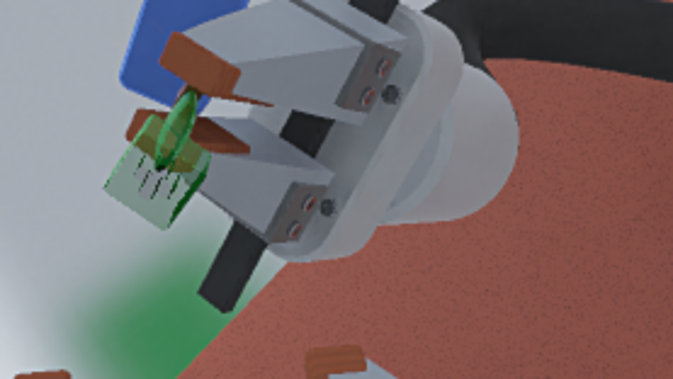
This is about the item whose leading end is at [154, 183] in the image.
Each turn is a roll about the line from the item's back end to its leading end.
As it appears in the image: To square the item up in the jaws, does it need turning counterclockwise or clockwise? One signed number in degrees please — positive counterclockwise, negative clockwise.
9
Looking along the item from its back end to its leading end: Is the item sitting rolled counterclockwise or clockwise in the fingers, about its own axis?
Counterclockwise
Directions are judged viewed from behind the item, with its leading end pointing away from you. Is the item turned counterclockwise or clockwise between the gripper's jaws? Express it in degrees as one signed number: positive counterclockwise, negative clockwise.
9
